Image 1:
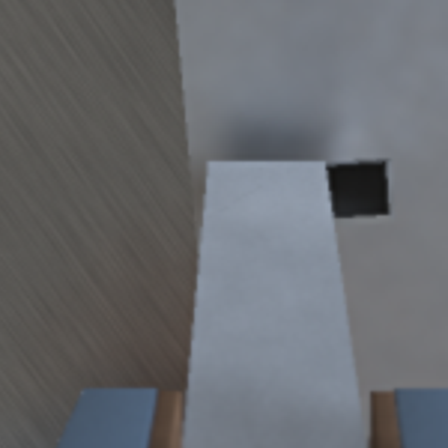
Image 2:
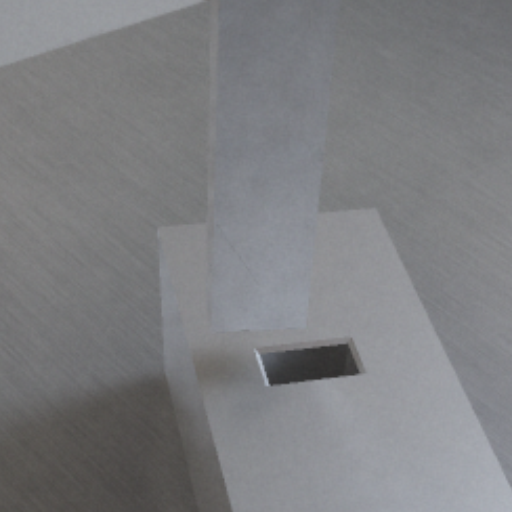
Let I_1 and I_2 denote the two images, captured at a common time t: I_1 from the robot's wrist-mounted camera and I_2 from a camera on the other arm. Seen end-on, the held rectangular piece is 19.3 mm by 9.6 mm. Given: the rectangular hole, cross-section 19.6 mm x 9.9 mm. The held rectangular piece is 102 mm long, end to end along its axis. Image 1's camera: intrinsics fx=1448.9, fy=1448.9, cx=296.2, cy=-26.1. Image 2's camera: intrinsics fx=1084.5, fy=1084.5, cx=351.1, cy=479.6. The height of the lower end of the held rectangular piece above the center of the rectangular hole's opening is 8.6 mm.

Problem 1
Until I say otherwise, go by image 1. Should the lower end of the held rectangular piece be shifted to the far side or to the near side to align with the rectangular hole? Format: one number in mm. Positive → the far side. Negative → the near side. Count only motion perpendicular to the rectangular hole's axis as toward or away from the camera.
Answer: +4.8
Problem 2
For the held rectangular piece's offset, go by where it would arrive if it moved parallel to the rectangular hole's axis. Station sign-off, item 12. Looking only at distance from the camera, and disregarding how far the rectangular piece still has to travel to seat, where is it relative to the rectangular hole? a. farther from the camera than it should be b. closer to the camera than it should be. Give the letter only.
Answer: b
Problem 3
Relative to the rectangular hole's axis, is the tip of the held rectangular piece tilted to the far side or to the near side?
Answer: far side
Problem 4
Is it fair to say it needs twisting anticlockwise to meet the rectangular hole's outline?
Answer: Yes
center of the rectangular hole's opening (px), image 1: (332, 194)
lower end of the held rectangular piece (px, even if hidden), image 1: (266, 187)
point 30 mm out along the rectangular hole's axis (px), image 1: (336, 269)
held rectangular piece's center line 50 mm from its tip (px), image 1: (270, 319)
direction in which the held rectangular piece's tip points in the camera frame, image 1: [-0.03, -0.21, 0.98]
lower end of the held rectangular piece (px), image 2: (255, 317)
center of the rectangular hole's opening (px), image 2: (310, 360)
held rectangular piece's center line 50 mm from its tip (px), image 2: (269, 88)
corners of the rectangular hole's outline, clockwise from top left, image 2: (259, 350), (348, 339), (360, 370), (269, 382)
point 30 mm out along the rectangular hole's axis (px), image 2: (319, 243)
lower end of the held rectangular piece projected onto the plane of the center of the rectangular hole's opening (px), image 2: (254, 349)
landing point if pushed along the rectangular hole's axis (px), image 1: (267, 168)
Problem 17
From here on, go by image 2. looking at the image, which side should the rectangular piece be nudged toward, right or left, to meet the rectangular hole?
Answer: right
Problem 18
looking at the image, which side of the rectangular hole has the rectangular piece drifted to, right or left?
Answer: left
